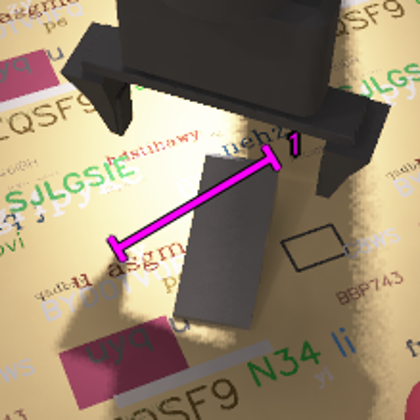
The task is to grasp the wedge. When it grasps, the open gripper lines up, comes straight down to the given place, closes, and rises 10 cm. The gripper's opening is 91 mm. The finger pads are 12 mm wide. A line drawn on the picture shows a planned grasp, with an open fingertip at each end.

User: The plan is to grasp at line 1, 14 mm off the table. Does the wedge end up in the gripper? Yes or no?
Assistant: No
